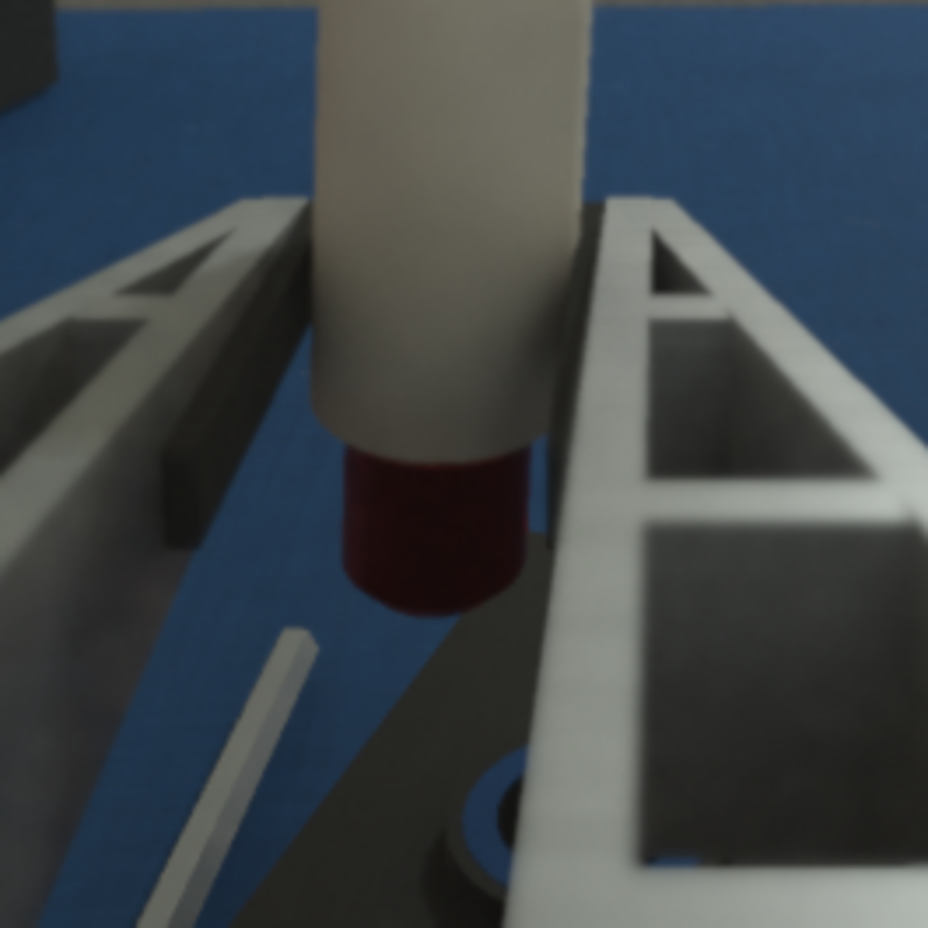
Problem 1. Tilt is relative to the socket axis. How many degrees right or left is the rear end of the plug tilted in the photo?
3° right.

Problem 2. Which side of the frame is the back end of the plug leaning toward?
Right

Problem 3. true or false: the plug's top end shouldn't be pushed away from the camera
false

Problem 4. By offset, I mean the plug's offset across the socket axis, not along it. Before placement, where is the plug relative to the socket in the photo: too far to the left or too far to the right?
It's too far to the left.

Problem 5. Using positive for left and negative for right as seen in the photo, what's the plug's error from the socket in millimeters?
+11 mm
